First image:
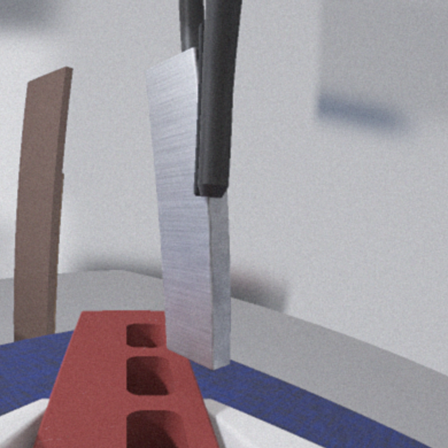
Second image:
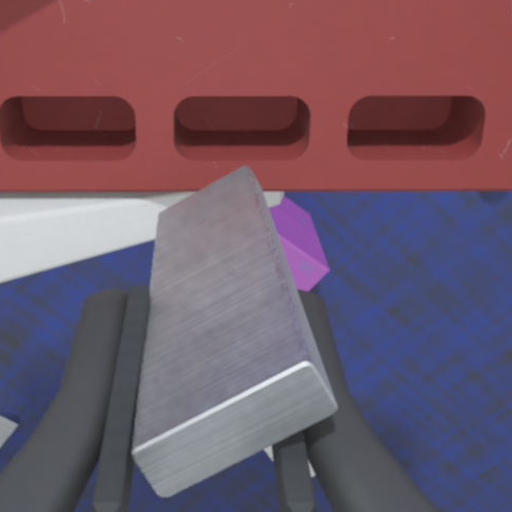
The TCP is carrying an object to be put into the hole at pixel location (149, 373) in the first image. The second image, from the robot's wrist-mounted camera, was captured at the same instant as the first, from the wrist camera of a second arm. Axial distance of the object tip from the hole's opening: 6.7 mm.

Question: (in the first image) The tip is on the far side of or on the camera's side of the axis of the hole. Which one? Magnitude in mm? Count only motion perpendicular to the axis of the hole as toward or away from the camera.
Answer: camera's side, 3.8 mm

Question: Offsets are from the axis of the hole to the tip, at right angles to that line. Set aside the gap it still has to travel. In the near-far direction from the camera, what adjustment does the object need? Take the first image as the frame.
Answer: Move it farther from the camera.

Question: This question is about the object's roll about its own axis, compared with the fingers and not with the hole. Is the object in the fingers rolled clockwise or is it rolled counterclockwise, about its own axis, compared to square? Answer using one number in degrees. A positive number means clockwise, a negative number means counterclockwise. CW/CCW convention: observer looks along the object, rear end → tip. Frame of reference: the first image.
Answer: -29.7

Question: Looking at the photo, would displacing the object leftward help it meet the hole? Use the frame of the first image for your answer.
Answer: Yes

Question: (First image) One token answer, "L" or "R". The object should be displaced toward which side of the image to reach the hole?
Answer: L

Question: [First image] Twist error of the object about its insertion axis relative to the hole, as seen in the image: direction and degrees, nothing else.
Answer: counterclockwise 29.6°

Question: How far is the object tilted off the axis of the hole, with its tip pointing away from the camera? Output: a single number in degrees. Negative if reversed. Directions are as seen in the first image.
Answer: -0.4

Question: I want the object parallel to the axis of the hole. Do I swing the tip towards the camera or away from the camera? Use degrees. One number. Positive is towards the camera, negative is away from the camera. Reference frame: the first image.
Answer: -0.4

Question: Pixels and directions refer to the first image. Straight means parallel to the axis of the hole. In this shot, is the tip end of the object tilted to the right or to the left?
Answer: It's tilted to the right.

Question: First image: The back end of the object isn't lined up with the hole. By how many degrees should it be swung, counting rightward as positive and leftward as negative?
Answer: +5.2°
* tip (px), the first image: (197, 356)
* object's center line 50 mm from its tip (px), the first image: (183, 116)
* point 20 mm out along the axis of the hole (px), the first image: (151, 289)
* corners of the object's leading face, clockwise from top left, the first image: (165, 348), (184, 343), (231, 364), (212, 371)
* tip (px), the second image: (209, 202)
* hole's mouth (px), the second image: (241, 128)
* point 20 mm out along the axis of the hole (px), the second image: (249, 171)
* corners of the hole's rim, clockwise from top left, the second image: (172, 96), (311, 95), (308, 160), (173, 160)
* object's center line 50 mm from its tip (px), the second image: (226, 358)
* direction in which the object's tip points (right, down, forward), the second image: [-0.02, -0.29, 0.96]
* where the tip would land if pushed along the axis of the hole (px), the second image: (209, 187)
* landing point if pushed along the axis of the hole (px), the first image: (194, 383)

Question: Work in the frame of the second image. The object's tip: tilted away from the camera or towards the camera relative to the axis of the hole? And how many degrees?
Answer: away, 5.0 degrees
